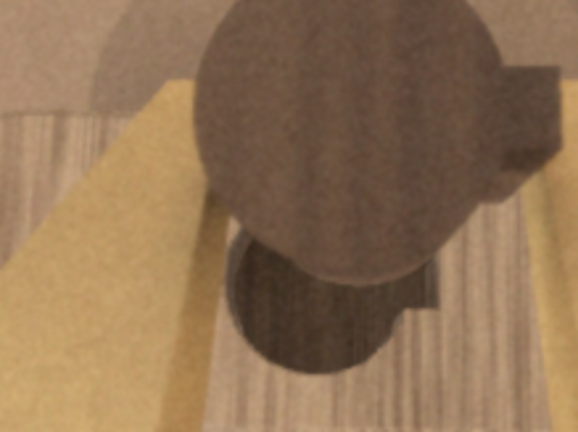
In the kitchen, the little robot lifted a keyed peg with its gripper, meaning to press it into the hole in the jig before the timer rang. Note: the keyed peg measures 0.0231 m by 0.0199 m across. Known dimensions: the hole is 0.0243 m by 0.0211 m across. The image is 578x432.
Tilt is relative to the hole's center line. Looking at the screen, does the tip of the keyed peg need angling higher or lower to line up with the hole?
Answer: Lower

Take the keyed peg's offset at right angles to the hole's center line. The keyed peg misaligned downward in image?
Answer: No

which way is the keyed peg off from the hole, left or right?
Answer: right

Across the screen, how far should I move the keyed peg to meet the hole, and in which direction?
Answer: 3.6 mm to the left

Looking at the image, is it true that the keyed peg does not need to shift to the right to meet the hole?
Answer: Yes

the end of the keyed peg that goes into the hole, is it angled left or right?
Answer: right

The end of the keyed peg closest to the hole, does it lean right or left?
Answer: It leans right.
